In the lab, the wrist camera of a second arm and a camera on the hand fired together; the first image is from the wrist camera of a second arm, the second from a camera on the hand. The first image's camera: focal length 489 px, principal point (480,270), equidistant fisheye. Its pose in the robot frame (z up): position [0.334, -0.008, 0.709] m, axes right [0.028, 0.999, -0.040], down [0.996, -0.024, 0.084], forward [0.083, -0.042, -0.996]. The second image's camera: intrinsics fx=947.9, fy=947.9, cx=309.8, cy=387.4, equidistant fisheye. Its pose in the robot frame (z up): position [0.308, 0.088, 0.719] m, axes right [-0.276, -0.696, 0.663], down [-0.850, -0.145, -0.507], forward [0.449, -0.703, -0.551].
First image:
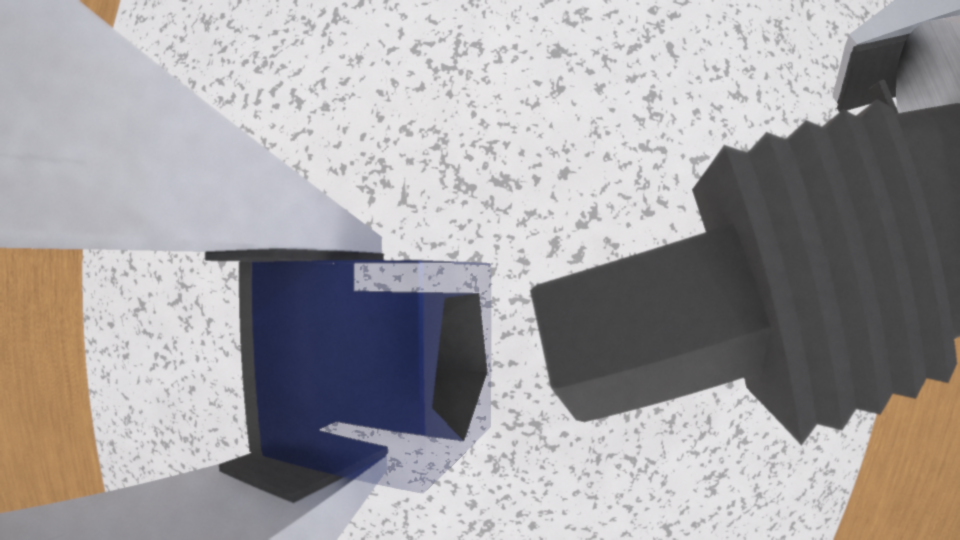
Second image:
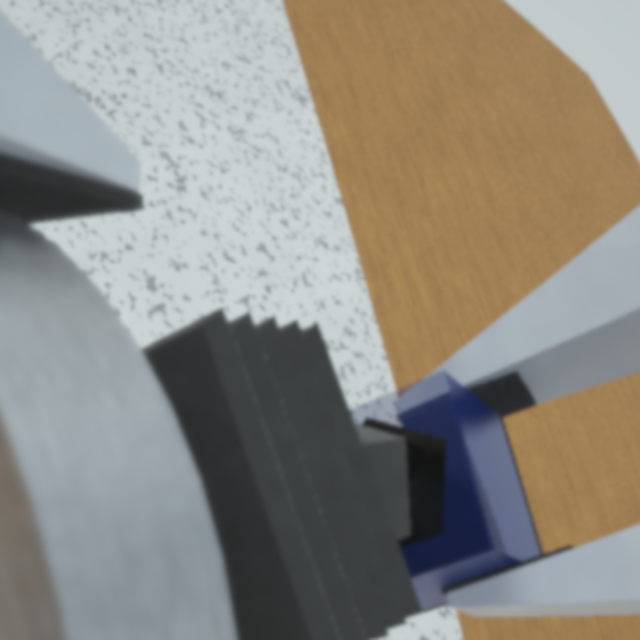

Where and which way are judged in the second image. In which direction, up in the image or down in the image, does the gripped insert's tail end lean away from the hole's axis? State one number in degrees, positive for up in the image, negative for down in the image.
-13
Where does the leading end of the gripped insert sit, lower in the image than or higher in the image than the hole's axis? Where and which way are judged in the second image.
lower
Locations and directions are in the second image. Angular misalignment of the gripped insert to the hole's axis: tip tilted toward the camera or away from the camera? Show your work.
Tip at (349,487)
50 mm back along its center line: (109,542)
If it were straight, that would be at (80,371)
The difference has a component of 76.8 px toward the camera
At about 8.74 px/mm, that's 76.8 / 8.74 = 8.8 mm
Its tail end leans asin(8.8 / 50) = 10° that way, so its tip points away from the camera
So: away
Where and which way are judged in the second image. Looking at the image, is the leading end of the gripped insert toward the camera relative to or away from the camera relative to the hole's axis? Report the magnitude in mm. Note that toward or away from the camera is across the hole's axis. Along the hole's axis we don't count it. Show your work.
The second image: tip at (349,487), hole at (384,488)
The first image: tip at (555,348), hole at (463,362)
Let g be the gap along the axis, d the offset away from the second image's camera, and s the offset downward in the second image
s ≈ 1.8 mm
In the second image it looks 4.1 mm out along the axis: 0.46 g + 0.89 d - 0.01 s = 4.1
In the first image it looks 11.3 mm out along the axis: 0.94 g + 0.3 d + 0.17 s = 11.3
Solving: g = 12.2 mm, d = -1.7 mm
So: toward, 1.7 mm
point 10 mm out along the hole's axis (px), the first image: (538,367)
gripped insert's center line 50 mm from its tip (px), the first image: (910,233)
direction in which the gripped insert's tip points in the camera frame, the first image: [-0.91, 0.29, 0.28]
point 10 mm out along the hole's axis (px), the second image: (352,473)
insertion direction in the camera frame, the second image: [0.49, 0.28, 0.83]
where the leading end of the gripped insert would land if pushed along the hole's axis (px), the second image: (389,504)
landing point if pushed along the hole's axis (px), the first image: (463,344)
